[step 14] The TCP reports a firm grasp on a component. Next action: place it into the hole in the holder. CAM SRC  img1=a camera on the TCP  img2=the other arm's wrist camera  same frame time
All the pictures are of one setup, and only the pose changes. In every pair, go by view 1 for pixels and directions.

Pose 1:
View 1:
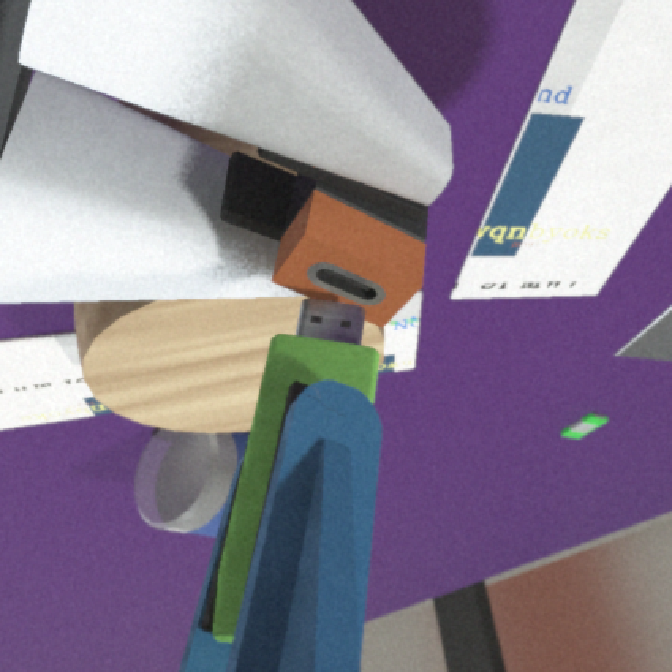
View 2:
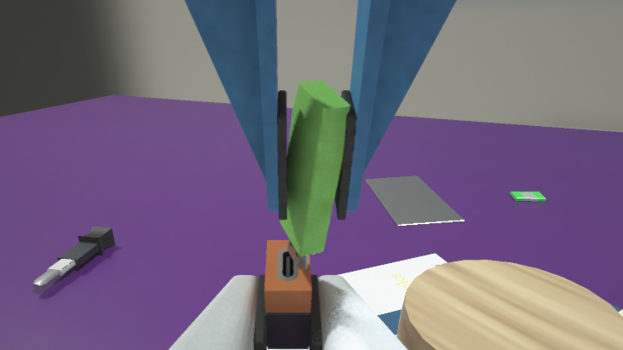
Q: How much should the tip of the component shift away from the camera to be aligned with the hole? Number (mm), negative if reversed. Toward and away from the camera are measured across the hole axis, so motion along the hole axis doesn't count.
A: -1.9

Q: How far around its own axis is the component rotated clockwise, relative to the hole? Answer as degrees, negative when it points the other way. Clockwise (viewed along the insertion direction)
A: -22

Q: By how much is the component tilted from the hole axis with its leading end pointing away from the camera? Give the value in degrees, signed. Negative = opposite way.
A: -6

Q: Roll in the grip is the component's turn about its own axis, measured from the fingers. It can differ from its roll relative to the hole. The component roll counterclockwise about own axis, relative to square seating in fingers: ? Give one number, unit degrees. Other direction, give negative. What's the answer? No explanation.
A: 22

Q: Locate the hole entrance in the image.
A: [347, 284]

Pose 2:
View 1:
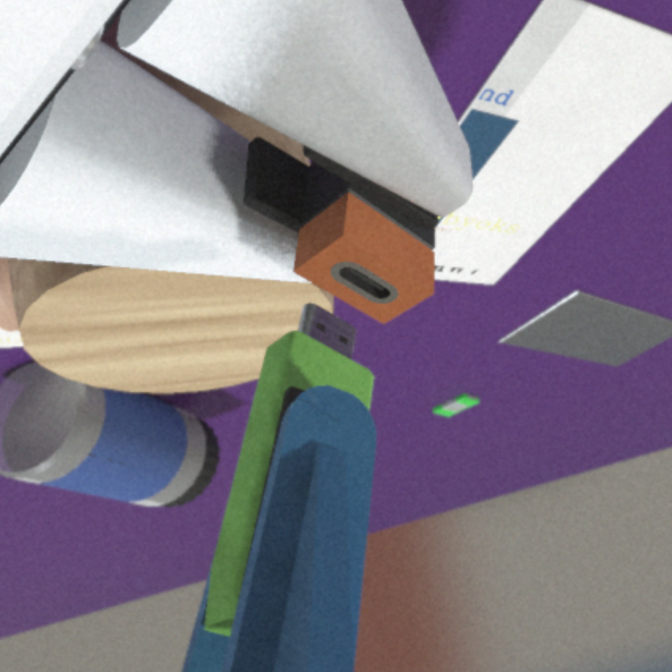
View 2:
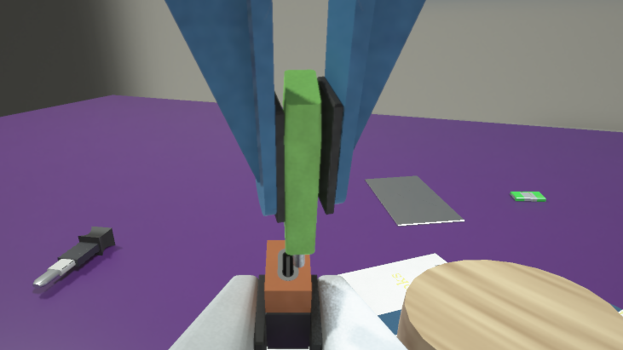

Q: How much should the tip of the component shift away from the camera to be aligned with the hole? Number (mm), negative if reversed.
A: 0.2

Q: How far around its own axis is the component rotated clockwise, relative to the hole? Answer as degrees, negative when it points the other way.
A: -2

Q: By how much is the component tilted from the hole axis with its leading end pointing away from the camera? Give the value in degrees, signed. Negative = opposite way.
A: 2

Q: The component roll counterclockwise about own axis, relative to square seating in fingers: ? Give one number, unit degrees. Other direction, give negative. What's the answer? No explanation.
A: -12

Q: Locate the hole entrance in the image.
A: [365, 283]

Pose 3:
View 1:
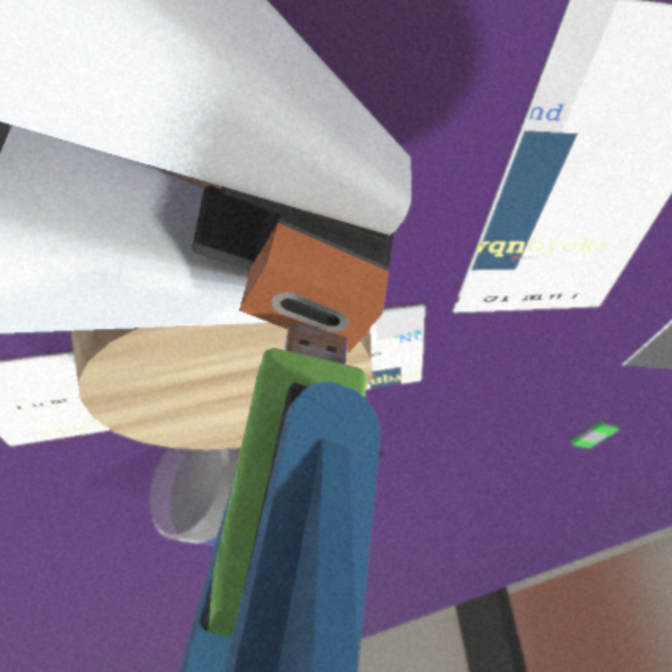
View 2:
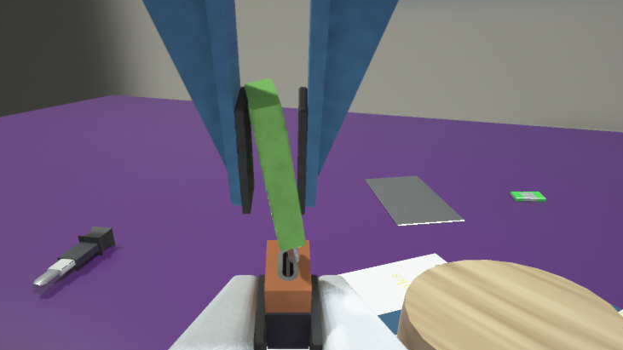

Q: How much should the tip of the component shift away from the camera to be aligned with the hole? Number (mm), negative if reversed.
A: -1.6

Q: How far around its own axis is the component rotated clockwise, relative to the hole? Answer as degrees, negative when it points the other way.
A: -10

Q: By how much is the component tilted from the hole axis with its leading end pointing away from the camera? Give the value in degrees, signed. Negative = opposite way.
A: 8

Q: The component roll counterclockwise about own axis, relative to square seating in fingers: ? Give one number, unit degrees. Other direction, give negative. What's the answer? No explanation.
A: 12

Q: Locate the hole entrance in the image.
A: [310, 312]
